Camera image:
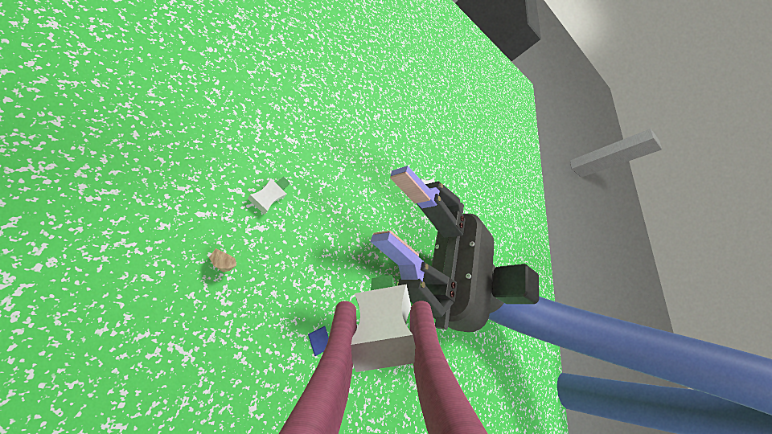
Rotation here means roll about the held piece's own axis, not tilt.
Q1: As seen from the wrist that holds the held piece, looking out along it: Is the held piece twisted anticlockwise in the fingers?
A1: Yes

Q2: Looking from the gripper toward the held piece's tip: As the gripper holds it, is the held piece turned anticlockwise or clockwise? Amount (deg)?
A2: Anticlockwise, 12°
